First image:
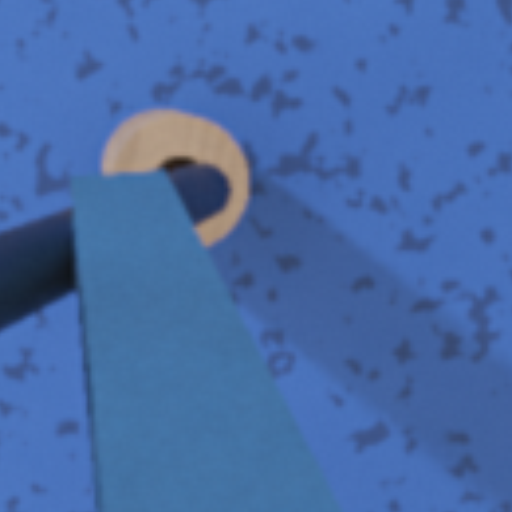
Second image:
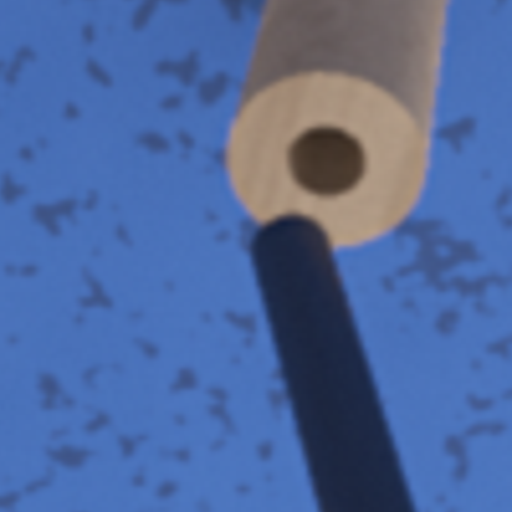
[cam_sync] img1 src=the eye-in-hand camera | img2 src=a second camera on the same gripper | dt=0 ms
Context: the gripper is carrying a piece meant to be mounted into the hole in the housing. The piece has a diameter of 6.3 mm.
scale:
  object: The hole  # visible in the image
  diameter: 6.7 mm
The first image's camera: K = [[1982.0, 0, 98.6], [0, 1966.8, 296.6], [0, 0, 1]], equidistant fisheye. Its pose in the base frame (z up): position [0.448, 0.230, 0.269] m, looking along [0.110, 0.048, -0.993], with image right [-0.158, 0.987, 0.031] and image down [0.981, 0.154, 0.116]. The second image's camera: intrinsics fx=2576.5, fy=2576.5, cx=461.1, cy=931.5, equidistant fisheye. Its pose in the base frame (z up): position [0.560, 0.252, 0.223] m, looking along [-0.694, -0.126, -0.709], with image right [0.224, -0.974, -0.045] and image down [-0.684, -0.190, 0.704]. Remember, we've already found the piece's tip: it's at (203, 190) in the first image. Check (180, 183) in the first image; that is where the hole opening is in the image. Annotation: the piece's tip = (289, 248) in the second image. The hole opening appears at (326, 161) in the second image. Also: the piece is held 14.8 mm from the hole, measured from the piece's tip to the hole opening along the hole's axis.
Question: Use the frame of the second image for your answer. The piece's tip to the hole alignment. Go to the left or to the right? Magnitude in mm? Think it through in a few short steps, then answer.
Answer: Tip at (289, 248), hole at (326, 161)
Gap along the axis ≈ 14.8 mm
Pushed straight in, it lands at (307, 160)
Its miss has a component of 18.4 px to the left
Scale that way ≈ 12.2 px/mm
Offset = 18.4 / 12.2 = 1.5 mm
Answer: Right, 1.5 mm
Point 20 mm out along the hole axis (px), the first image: (193, 193)
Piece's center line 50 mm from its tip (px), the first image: (112, 230)
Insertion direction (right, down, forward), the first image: [-0.03, -0.12, 0.99]
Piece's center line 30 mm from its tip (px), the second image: (352, 463)
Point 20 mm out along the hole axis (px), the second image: (303, 283)
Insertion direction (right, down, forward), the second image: [0.05, -0.70, 0.71]
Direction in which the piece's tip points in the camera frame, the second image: [-0.20, -0.70, 0.69]
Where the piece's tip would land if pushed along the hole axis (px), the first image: (193, 183)
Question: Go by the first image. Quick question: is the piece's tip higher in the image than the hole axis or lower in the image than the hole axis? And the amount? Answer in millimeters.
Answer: 0.0 mm
